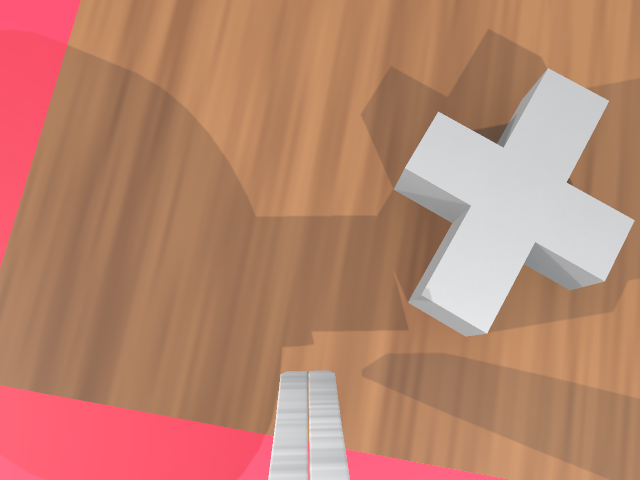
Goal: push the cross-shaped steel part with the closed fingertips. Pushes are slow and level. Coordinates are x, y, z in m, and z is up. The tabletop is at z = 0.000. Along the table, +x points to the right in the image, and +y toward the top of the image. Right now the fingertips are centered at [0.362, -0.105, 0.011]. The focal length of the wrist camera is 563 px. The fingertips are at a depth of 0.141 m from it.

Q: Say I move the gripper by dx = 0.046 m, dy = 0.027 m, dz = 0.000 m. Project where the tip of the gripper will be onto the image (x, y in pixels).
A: [483, 271]

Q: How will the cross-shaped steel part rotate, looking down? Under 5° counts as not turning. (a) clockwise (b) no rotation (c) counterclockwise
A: c

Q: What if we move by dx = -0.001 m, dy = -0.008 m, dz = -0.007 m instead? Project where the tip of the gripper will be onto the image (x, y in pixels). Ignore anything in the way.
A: [304, 408]

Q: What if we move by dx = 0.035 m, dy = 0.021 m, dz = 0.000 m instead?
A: [443, 292]

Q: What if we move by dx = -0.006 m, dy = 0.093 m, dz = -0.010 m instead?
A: [290, 57]
